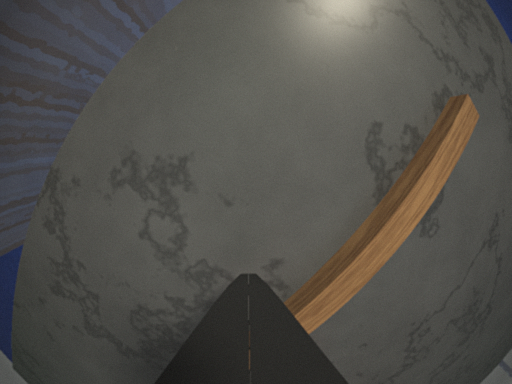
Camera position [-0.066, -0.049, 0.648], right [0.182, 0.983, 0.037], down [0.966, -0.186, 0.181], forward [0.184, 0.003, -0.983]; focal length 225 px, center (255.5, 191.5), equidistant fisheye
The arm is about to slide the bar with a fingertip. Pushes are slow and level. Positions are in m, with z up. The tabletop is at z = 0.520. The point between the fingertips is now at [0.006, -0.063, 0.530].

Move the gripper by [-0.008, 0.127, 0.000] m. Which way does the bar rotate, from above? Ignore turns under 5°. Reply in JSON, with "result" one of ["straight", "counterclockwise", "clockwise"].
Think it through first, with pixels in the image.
The push goes from [248, 277] to [423, 220].
In the image, it goes mostly right.
The center of mass is at [376, 240].
The push's line passes through the center of mass.
Pushing right, through the center of mass, slides it with almost no turn.
Answer: {"result": "straight"}
